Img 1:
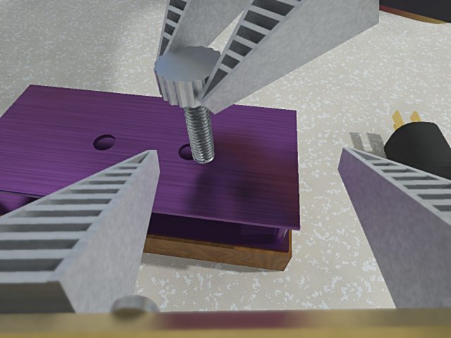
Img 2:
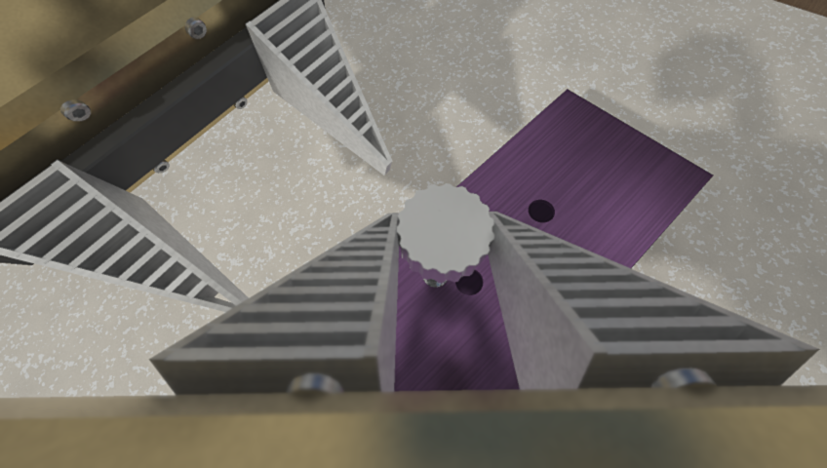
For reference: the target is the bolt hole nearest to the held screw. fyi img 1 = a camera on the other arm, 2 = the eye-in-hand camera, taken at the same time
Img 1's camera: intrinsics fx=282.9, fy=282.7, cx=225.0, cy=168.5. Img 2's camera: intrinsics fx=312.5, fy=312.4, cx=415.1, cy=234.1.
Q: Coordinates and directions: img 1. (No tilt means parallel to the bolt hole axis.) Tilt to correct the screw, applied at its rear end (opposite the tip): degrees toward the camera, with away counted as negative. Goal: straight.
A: 4.4°
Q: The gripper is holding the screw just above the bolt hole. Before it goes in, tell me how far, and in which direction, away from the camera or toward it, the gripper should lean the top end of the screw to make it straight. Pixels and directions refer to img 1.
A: 4.4 degrees, toward the camera
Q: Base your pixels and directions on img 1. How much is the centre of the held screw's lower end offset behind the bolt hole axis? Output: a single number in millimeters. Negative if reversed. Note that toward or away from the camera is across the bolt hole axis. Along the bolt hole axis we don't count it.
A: -11.6
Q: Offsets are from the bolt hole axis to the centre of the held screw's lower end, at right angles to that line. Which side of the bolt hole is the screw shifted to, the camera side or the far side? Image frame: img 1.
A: The camera side, 11.6 mm.
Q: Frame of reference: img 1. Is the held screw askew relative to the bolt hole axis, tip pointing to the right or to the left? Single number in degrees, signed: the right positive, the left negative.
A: 3.0
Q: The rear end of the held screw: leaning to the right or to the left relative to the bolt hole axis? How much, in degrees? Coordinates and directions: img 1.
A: 3.0° left
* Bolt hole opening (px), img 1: (189, 151)
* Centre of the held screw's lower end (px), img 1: (203, 156)
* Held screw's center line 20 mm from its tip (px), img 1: (198, 121)
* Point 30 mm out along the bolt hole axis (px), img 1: (183, 104)
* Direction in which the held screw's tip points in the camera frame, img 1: [0.05, 0.66, 0.75]
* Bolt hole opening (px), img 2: (469, 281)
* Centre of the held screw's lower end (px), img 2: (435, 274)
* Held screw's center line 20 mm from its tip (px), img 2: (438, 257)
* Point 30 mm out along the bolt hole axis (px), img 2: (475, 258)
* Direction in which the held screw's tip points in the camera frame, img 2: [0.00, 0.39, 0.92]
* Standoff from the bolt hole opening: 9.3 mm
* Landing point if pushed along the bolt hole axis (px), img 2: (436, 280)
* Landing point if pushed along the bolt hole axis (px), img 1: (204, 168)
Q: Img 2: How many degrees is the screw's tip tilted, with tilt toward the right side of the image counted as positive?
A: -5.3°
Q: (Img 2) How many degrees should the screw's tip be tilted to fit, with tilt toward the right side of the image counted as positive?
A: 5.3°
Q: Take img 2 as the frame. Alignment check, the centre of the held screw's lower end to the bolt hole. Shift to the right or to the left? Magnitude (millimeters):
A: 13.2 mm right
